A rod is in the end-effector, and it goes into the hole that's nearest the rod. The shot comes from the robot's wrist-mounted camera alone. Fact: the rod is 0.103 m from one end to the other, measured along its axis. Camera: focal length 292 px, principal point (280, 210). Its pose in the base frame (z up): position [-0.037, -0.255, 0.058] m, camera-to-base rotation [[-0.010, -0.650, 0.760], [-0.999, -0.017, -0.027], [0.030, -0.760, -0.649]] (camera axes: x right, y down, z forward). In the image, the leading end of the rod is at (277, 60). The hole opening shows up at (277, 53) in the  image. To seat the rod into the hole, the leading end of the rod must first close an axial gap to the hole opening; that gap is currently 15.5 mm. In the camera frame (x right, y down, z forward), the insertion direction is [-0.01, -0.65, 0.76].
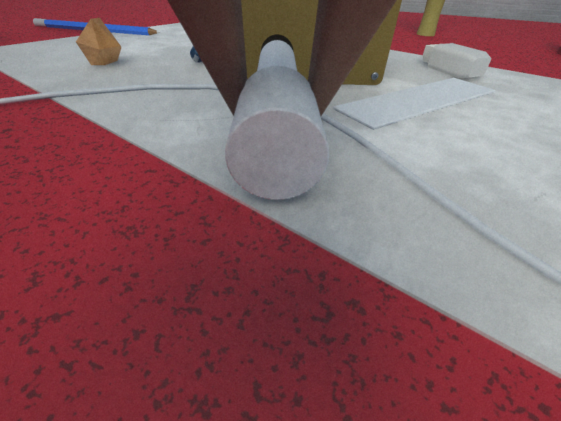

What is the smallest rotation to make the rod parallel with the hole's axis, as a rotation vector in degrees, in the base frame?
[0, 0, 0]
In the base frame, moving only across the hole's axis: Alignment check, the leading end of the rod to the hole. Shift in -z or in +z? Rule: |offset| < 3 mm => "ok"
ok
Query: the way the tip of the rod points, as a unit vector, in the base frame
[1.00, 0.00, 0.00]
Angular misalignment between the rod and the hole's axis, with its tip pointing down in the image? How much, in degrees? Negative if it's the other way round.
0
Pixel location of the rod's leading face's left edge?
(259, 60)
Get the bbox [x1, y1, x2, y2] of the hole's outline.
[260, 34, 293, 70]
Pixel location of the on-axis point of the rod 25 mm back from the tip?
(277, 73)
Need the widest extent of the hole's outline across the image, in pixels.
37
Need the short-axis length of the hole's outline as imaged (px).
33
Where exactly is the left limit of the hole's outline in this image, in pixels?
(260, 53)
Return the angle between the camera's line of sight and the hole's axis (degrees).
12
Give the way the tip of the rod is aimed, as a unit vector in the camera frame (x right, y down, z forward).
[-0.01, -0.65, 0.76]
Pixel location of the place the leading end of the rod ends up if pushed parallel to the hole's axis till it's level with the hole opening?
(277, 53)
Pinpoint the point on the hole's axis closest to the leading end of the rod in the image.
(277, 60)
